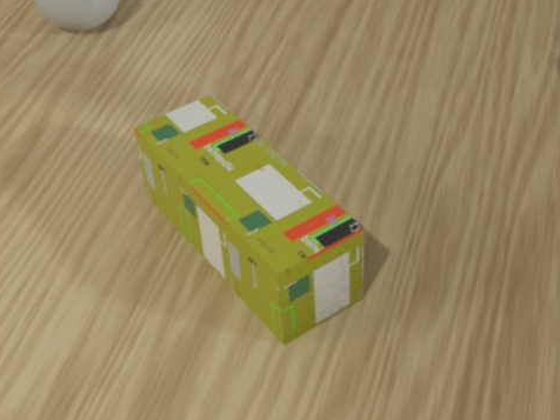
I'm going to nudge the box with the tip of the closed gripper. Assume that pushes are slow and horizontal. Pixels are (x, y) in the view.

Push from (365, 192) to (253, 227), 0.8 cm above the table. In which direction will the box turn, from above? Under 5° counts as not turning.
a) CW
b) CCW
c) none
c

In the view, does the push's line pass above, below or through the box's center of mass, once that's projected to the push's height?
Through it

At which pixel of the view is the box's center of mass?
(244, 210)

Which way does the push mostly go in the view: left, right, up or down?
left
